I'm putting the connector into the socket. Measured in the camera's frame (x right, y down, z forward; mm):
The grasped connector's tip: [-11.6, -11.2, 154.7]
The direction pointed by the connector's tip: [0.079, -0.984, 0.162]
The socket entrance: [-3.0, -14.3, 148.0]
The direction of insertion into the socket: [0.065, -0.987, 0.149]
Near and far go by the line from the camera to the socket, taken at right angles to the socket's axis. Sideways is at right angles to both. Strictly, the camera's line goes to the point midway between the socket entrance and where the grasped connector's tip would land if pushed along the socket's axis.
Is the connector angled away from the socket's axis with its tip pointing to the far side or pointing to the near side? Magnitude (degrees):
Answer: far side, 1°
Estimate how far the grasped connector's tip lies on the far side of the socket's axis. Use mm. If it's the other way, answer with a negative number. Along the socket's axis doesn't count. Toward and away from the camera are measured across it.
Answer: +8
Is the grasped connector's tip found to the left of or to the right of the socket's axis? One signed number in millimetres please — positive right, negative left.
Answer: -8
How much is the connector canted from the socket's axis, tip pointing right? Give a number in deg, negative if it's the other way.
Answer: +1
